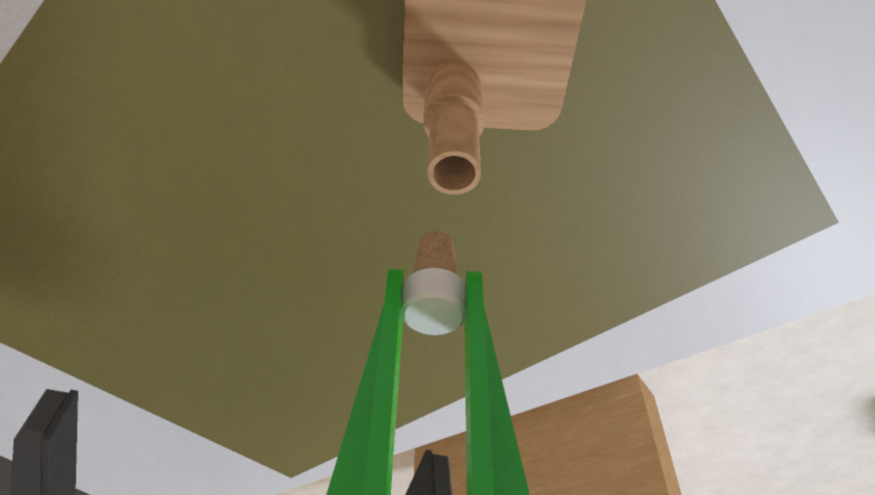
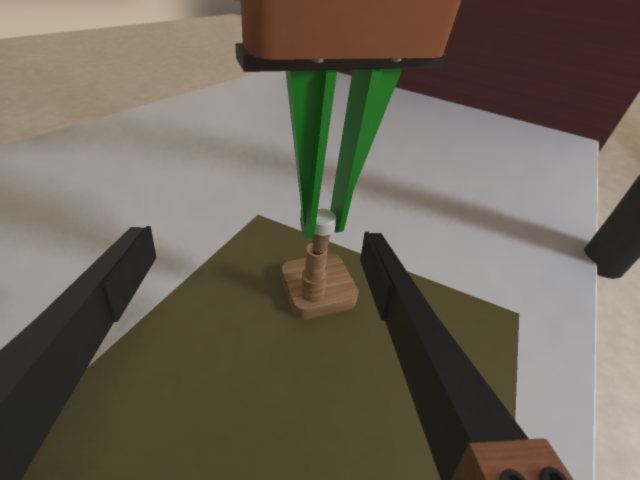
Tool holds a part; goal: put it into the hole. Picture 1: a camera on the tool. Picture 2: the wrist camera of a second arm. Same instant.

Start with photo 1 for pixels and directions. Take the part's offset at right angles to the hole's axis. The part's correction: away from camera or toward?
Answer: Toward the camera.
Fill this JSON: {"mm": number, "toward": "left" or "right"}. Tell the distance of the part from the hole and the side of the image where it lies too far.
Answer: {"mm": 5, "toward": "left"}
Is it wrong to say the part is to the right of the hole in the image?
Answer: Yes
